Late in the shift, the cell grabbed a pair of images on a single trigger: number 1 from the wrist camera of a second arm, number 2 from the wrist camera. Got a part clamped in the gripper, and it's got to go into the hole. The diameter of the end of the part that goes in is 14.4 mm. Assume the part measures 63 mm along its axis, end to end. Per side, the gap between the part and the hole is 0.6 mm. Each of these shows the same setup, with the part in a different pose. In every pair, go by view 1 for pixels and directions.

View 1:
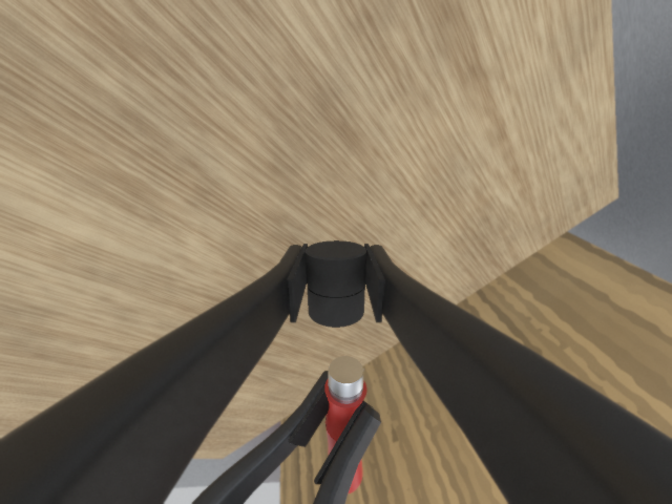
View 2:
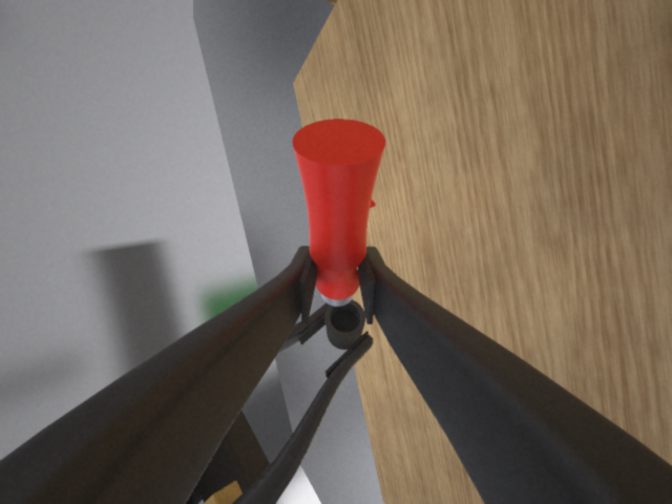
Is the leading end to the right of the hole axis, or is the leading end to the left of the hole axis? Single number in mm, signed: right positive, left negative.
3.8

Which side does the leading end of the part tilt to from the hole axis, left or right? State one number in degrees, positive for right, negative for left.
0

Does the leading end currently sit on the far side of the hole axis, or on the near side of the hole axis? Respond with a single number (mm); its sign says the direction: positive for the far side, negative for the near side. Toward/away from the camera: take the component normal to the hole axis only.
-1.7

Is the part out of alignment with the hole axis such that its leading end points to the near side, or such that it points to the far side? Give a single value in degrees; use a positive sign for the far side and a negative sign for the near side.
0
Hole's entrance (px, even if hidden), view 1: (336, 309)
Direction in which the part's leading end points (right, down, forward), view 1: [0.00, -0.95, -0.31]
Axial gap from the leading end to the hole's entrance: 26.0 mm

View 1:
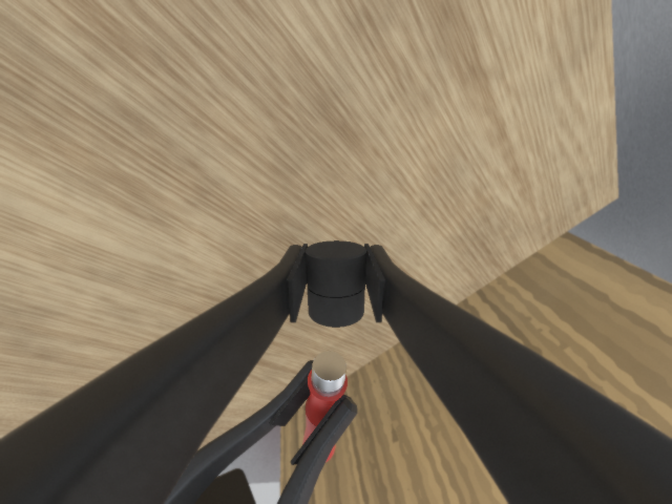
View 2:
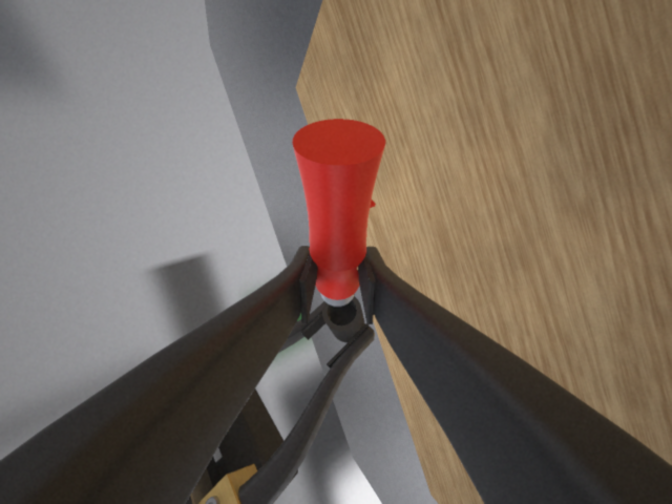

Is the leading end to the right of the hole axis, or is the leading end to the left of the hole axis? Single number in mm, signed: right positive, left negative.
-2.8

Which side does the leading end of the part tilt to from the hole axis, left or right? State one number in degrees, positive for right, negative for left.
6

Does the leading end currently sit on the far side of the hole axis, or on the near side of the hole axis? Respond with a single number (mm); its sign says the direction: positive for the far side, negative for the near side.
0.8

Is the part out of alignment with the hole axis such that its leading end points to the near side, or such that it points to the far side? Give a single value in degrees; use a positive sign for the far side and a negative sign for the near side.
-9
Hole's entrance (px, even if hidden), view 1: (336, 309)
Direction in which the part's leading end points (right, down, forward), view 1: [0.10, -0.89, -0.44]
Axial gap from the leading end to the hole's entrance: 26.6 mm

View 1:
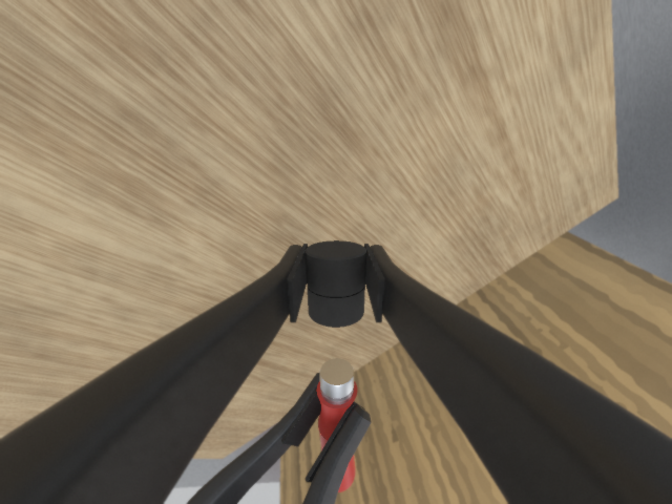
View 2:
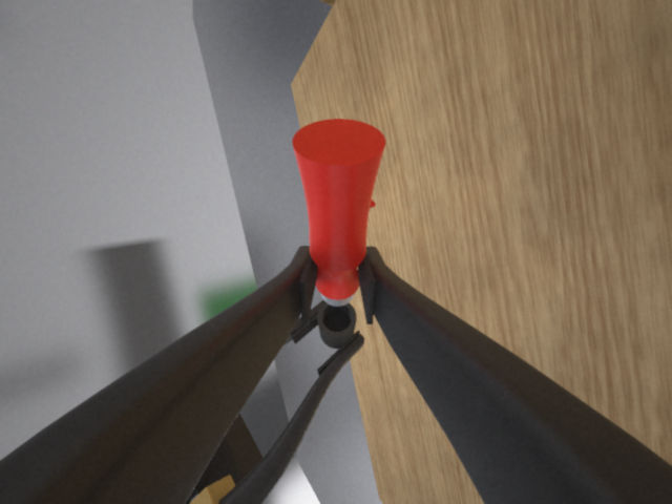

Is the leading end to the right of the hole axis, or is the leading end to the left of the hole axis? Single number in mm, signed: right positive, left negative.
0.2

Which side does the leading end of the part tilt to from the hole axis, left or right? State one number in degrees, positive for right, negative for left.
0

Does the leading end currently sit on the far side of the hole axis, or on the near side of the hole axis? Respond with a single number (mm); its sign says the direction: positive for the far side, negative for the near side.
0.4

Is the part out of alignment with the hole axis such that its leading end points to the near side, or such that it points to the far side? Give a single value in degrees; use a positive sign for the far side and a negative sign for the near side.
0
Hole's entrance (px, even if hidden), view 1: (336, 309)
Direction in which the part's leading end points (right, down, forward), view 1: [-0.01, -0.95, -0.31]
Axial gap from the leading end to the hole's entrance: 29.3 mm
